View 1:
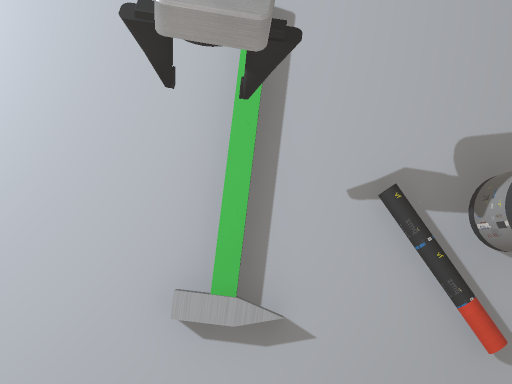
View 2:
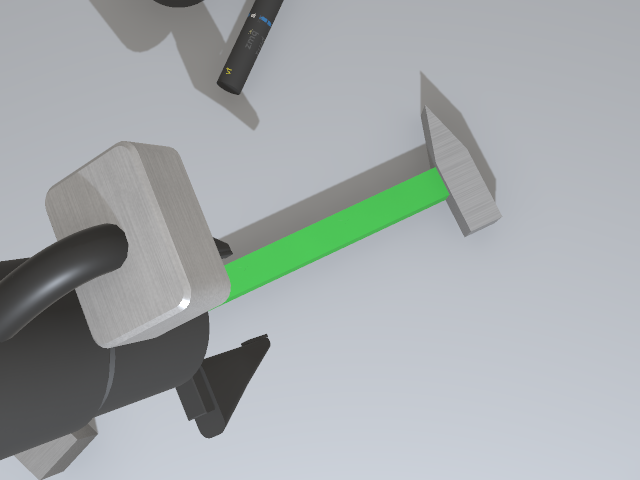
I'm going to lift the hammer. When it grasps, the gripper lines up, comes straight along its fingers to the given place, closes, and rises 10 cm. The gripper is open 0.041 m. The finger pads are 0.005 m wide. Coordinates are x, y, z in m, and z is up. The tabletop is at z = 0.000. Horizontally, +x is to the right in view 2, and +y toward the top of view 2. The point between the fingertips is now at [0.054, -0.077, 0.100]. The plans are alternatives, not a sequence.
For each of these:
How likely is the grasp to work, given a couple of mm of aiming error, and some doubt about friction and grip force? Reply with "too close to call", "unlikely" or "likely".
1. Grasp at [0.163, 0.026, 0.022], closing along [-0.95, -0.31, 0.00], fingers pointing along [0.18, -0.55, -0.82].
unlikely
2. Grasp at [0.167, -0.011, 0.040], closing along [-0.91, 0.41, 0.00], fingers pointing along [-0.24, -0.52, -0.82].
unlikely
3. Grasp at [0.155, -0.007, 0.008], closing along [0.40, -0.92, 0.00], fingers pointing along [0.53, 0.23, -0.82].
likely
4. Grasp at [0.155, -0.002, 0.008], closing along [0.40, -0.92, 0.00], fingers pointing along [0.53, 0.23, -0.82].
likely
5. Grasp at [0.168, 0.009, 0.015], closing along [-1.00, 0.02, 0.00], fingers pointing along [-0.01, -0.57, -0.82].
likely
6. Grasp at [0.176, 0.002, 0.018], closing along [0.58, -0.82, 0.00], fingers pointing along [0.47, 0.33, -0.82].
unlikely
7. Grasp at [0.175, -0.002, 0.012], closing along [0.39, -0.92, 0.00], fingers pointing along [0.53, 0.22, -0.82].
unlikely
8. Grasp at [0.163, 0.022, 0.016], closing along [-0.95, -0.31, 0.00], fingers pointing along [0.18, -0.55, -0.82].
likely
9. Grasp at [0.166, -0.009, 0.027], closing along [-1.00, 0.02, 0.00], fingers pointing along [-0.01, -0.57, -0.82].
unlikely
